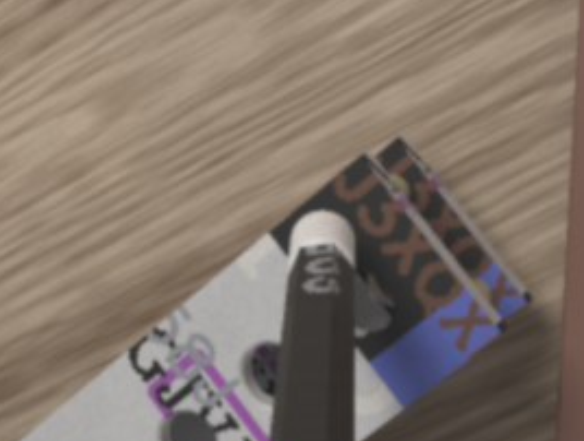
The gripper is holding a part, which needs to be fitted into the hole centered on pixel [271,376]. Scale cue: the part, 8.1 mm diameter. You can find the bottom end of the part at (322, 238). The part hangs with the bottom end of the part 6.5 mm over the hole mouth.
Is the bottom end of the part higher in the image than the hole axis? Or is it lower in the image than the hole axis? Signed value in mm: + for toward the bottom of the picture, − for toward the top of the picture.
-21.0
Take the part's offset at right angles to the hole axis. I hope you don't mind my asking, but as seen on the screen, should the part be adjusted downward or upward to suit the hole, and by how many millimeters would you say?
Downward, 21.0 mm
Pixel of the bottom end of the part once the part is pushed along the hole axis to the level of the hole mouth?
(339, 228)
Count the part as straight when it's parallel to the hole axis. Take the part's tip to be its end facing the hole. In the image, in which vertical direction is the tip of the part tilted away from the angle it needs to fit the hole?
Up
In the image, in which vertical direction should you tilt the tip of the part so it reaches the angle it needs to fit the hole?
Down
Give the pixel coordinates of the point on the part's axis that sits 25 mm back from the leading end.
(318, 313)
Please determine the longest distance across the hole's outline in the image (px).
65
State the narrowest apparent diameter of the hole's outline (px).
57
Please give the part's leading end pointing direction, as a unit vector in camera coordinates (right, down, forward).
[0.01, -0.24, 0.97]
